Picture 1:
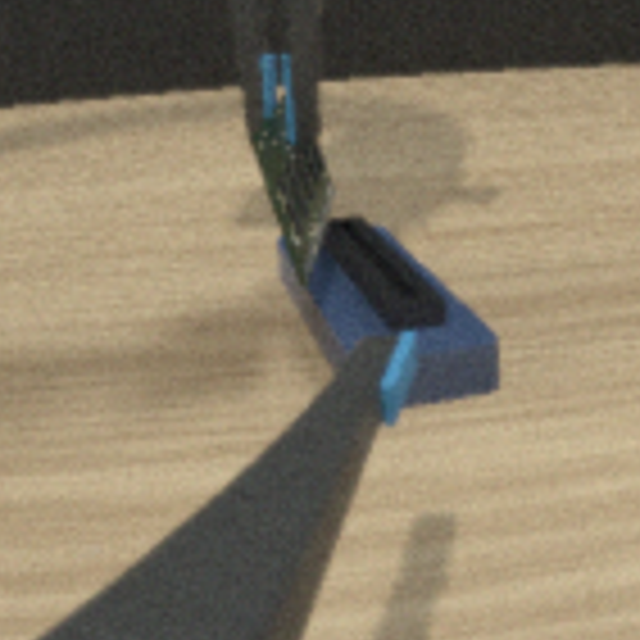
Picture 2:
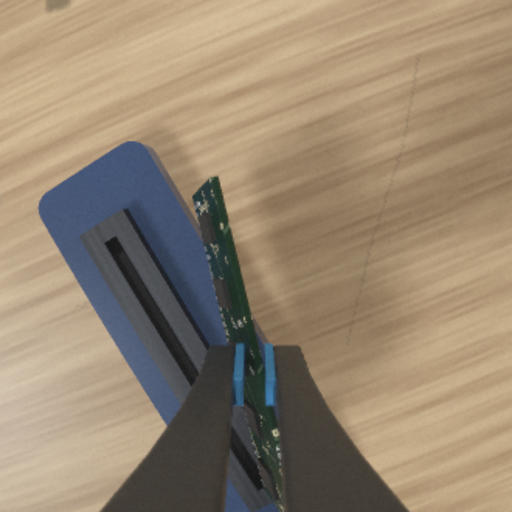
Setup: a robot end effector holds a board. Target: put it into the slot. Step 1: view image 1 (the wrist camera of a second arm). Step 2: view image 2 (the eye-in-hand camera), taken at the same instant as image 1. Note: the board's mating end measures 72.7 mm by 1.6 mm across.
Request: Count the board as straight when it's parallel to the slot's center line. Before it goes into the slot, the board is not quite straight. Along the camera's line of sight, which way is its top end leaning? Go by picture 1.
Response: Toward the camera

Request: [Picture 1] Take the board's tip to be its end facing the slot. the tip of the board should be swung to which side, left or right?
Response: left

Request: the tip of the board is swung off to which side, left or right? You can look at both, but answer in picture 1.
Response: right

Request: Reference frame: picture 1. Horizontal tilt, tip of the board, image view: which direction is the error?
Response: Right

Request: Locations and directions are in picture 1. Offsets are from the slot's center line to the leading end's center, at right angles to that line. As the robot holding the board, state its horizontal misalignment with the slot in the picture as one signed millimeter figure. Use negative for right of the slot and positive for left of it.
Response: +13 mm

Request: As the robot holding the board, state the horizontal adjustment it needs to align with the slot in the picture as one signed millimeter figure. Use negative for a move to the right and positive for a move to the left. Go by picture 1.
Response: -13 mm

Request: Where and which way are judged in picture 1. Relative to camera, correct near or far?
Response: Far
